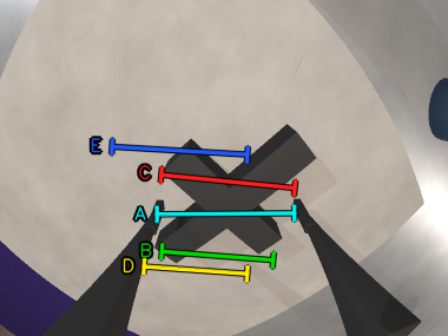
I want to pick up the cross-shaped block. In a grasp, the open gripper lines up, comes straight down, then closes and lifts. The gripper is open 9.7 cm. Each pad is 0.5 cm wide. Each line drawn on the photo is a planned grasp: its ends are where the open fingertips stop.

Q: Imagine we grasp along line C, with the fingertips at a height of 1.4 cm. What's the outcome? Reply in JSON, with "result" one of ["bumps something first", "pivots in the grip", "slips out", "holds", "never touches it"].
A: {"result": "holds"}
